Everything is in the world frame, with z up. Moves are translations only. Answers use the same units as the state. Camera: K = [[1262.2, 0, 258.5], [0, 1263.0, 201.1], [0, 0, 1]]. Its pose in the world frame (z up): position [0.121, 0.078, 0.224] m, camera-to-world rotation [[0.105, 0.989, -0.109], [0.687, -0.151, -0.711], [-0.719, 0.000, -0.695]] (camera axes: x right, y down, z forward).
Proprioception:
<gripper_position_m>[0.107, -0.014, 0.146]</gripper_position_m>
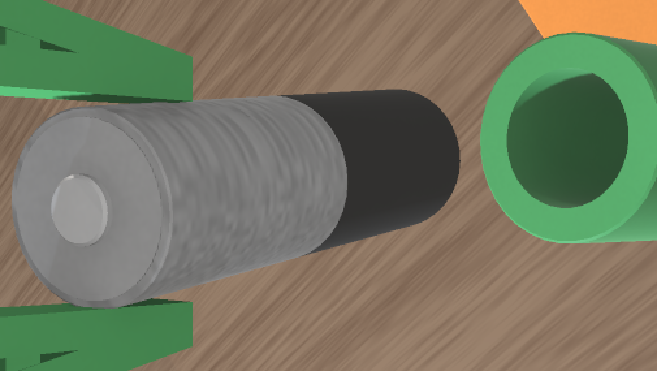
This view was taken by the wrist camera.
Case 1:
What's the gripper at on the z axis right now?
0.146 m

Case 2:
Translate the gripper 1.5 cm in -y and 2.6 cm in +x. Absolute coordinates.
[0.133, -0.029, 0.146]

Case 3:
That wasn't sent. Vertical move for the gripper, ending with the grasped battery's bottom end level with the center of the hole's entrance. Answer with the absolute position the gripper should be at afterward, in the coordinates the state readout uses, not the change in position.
[0.107, -0.014, 0.113]
